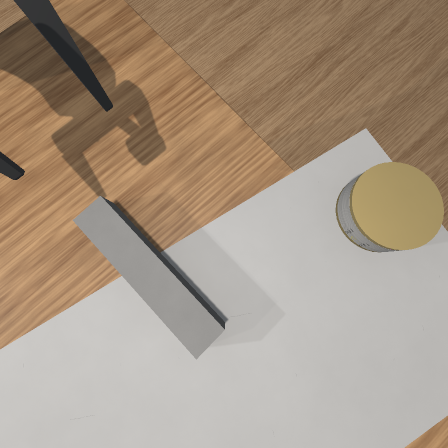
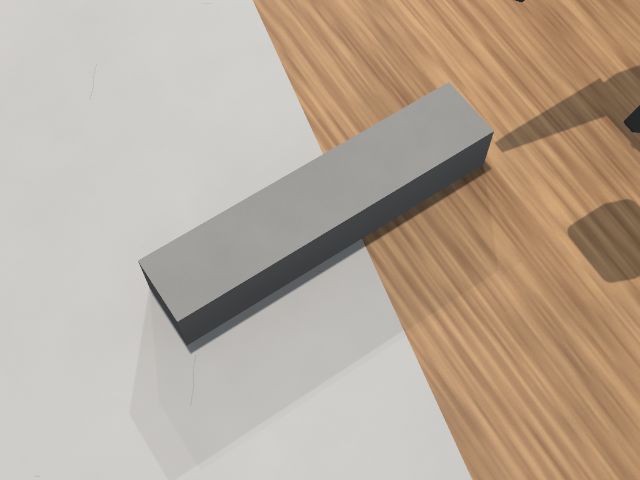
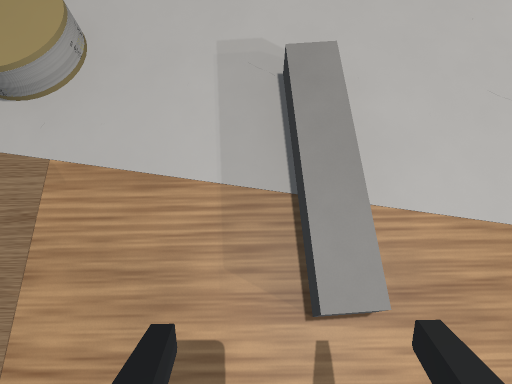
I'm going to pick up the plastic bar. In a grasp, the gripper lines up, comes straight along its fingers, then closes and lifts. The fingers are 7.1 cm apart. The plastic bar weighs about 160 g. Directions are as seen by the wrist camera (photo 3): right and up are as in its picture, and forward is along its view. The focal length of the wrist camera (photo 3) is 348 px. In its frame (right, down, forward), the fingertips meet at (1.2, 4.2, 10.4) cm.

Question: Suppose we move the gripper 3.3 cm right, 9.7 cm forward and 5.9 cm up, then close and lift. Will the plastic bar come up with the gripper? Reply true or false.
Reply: true
